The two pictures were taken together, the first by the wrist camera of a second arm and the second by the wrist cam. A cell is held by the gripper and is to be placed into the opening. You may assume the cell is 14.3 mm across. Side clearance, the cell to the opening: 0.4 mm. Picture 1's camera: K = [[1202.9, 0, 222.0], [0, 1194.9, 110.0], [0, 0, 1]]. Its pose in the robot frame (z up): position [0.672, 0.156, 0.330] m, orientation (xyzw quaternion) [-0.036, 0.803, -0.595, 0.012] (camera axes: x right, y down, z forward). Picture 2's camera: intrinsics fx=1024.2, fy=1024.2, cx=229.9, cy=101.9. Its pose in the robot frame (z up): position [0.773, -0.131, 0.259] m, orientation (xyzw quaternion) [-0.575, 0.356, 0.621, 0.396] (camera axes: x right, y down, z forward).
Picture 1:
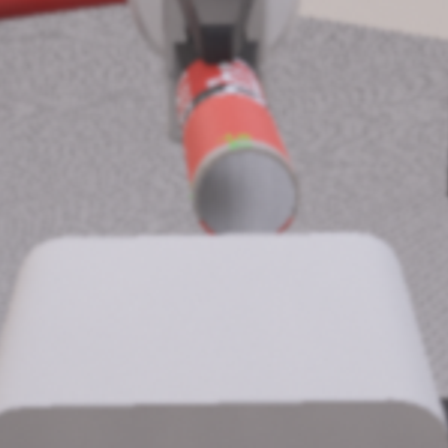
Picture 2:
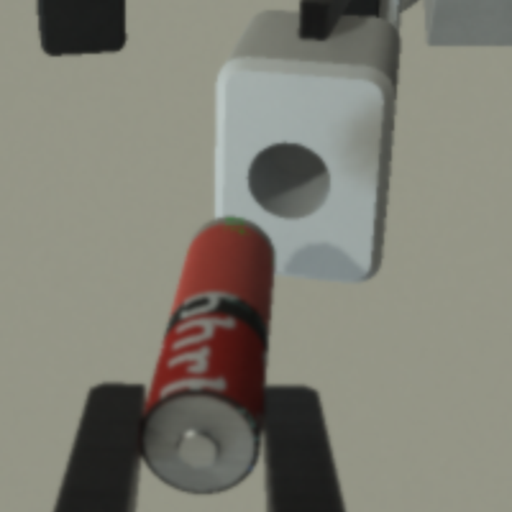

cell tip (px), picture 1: (246, 198)
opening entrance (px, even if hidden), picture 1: (218, 331)
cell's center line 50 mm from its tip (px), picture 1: (218, 95)
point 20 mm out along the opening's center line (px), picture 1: (217, 247)
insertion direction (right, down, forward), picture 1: [0.01, 0.39, -0.92]
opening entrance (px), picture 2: (288, 181)
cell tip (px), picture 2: (231, 256)
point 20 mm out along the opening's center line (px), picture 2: (272, 233)
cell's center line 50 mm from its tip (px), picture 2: (198, 444)
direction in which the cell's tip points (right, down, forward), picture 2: [0.08, -0.29, 0.95]
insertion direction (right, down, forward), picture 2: [0.18, -0.35, 0.92]
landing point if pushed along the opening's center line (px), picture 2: (253, 197)
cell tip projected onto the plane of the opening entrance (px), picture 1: (251, 284)
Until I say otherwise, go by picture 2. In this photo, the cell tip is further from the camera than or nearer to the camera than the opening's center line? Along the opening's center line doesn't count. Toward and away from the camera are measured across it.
further
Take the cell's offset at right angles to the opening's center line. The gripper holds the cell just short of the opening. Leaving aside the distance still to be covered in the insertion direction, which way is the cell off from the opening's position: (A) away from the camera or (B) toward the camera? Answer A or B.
A
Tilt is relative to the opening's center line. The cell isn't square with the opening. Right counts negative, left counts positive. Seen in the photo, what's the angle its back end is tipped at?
-5°
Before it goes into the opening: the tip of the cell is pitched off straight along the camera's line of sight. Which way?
Away from the lens
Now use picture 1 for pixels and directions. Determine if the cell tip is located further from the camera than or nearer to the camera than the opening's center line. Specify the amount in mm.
nearer, 6 mm
